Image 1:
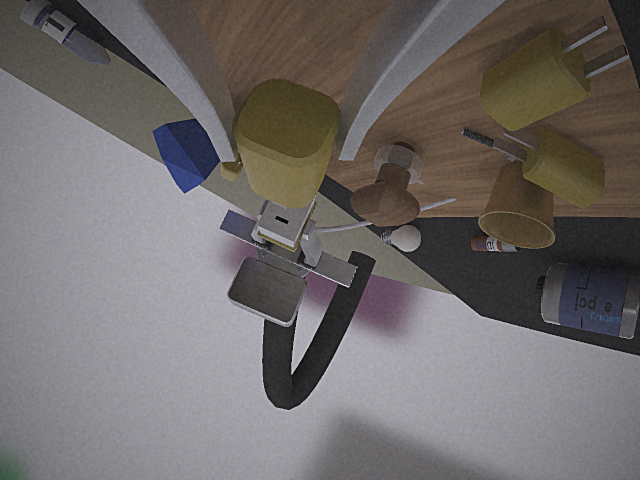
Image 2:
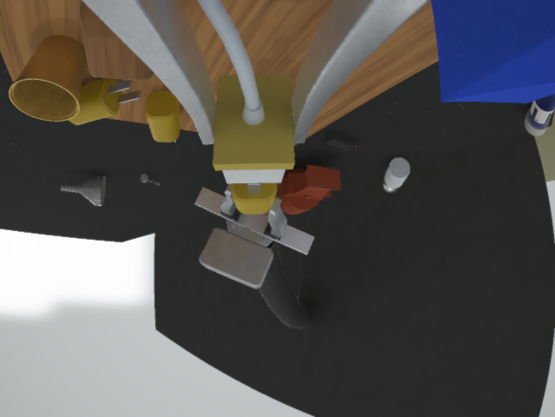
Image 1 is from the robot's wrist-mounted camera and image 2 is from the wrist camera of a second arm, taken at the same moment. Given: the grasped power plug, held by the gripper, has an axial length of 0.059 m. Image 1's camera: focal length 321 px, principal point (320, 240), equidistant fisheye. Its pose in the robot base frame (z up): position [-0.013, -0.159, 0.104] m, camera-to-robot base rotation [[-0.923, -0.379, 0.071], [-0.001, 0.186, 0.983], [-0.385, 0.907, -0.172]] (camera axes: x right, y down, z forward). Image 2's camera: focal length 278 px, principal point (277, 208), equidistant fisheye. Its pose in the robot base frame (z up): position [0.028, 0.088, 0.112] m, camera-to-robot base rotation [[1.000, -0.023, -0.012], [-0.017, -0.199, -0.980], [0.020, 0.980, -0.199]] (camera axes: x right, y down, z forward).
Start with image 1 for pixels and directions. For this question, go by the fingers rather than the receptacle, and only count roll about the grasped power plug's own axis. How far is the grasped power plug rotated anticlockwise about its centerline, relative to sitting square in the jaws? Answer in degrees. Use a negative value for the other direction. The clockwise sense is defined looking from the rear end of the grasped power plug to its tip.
-26
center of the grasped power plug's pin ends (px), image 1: (287, 191)
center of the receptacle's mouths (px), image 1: (287, 208)
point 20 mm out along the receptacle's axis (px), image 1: (287, 196)
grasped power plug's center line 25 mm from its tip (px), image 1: (286, 168)
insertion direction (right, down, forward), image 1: [-0.10, 0.17, 0.98]
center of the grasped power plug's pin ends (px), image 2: (253, 170)
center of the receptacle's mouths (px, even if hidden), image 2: (253, 147)
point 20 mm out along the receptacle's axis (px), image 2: (253, 165)
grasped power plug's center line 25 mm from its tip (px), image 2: (253, 184)
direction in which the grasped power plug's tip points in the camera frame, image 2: [0.08, -0.18, -0.98]
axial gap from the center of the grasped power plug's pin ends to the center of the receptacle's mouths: 26.7 mm
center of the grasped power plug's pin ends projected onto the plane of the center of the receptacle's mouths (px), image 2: (253, 147)
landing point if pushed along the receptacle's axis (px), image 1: (287, 208)
